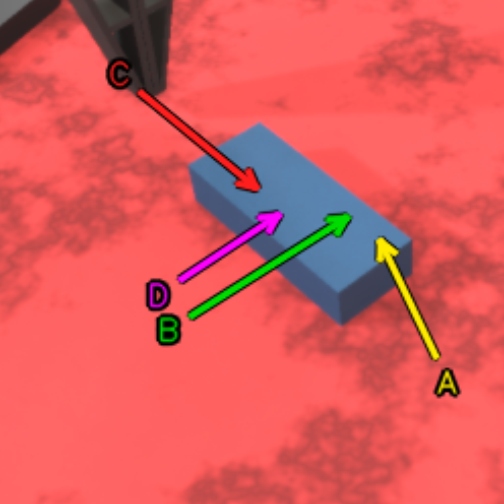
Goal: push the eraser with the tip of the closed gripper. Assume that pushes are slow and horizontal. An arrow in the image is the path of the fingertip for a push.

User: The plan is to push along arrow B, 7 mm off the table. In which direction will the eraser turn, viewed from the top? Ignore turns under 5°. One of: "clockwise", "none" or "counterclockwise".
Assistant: counterclockwise
